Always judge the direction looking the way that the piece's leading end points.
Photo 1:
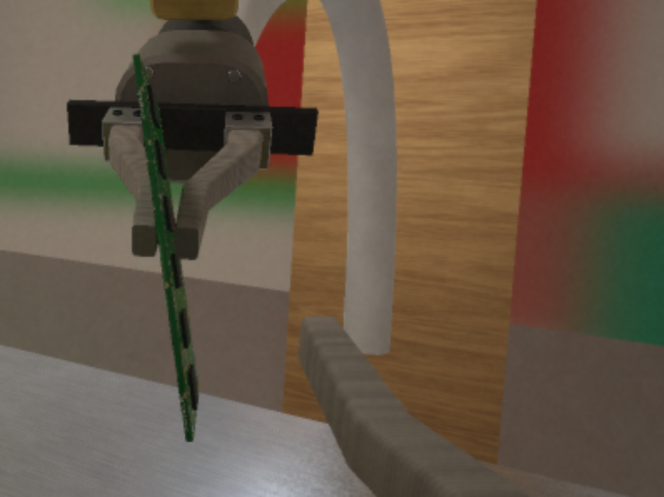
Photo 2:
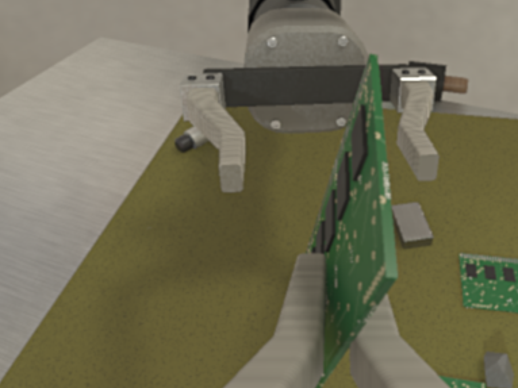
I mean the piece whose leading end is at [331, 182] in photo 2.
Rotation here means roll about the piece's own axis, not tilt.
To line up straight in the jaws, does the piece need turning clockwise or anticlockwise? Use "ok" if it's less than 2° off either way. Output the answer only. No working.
Anticlockwise
